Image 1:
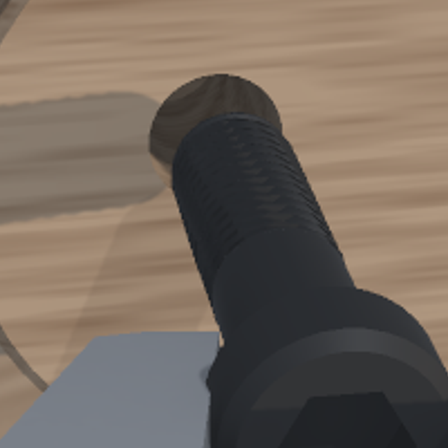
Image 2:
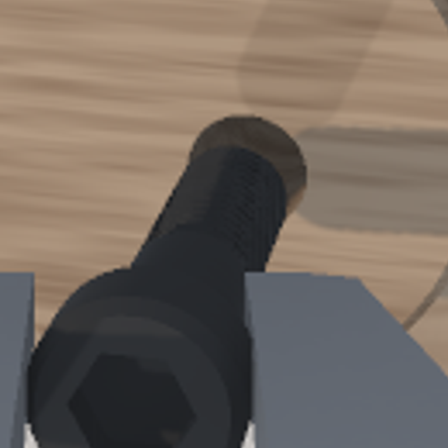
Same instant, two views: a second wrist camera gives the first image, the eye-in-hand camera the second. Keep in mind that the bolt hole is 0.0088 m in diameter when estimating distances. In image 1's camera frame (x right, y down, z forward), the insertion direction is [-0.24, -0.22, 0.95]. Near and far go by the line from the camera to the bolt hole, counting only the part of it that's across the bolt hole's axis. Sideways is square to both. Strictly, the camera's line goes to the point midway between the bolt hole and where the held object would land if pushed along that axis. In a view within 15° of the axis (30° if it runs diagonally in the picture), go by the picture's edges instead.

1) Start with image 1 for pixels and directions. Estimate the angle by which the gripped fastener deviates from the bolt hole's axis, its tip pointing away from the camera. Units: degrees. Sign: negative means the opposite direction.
-1
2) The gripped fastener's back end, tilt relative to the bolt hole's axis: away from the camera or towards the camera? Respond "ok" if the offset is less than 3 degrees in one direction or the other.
ok
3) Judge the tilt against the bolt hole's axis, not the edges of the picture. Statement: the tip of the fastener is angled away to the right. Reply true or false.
true
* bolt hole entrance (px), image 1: x=216, y=139
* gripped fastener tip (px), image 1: x=231, y=168
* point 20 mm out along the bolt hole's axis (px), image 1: x=283, y=257
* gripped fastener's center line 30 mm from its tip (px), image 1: x=324, y=402
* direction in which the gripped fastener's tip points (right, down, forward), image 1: [-0.20, -0.27, 0.94]
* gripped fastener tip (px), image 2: x=232, y=197
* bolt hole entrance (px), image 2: x=247, y=172
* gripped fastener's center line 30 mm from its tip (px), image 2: x=149, y=373
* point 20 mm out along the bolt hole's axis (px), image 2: x=186, y=286
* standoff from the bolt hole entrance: 5.2 mm
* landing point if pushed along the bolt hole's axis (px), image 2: x=247, y=171
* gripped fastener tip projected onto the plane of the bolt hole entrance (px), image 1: x=216, y=140
